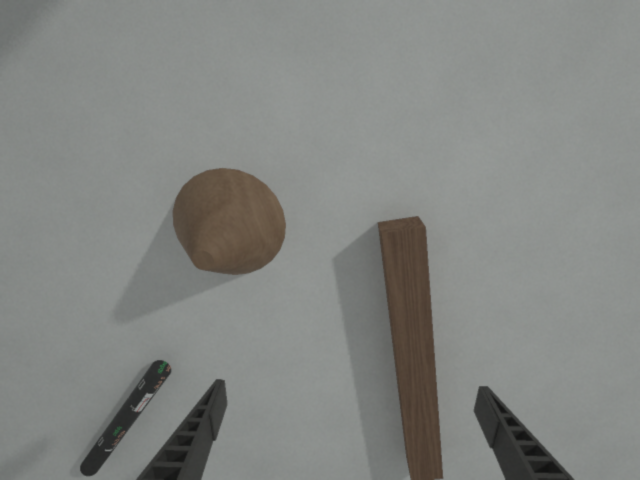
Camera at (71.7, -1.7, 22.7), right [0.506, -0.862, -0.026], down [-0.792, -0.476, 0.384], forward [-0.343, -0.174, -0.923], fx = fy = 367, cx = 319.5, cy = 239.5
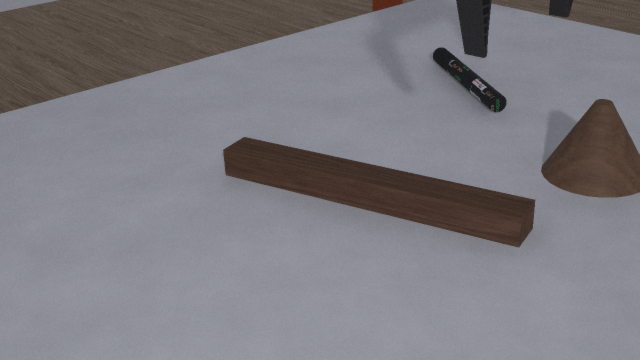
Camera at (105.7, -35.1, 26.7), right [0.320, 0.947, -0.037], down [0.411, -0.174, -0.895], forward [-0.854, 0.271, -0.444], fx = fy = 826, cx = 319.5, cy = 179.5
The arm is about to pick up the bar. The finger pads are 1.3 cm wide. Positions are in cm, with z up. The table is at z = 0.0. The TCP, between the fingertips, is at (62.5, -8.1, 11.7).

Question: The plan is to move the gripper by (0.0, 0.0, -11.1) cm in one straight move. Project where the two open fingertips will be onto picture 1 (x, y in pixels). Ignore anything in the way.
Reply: (269, 266) and (415, 269)

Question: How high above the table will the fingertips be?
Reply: 0.6 cm

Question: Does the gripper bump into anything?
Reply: Yes

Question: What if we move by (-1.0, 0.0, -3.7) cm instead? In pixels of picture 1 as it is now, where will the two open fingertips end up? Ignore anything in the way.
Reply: (237, 348) and (434, 353)

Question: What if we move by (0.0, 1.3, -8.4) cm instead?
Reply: (243, 276) and (406, 279)

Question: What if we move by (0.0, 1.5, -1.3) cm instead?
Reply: (201, 352) and (434, 358)

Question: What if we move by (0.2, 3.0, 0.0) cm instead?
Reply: (158, 356) and (417, 363)
